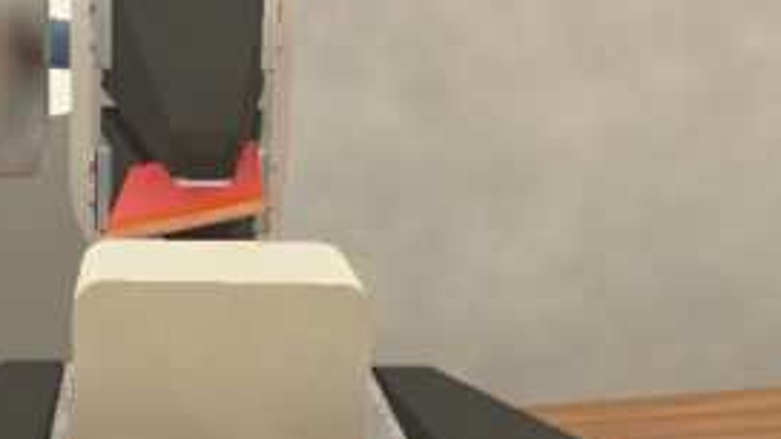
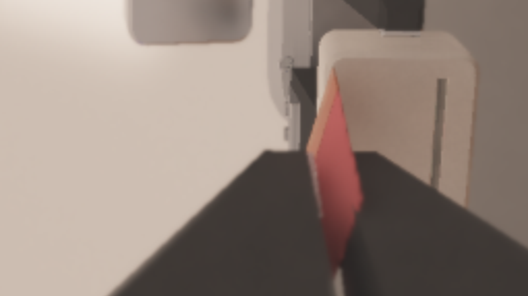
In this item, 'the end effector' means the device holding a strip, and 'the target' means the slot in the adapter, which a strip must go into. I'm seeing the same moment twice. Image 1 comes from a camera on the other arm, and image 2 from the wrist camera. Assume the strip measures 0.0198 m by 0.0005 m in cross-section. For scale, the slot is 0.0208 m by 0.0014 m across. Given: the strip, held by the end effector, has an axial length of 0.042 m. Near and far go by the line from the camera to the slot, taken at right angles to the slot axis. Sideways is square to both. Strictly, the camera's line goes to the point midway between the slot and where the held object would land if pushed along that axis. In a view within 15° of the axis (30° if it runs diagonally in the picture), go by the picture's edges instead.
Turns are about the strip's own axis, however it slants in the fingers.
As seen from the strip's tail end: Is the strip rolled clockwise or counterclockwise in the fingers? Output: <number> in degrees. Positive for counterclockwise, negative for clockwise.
-14
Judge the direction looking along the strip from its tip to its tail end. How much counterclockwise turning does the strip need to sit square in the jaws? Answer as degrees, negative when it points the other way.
-14
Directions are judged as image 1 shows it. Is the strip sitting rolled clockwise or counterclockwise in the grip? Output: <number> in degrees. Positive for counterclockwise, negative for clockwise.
14
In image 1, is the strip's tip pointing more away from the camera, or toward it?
toward
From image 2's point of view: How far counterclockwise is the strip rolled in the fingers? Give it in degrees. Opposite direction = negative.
-14
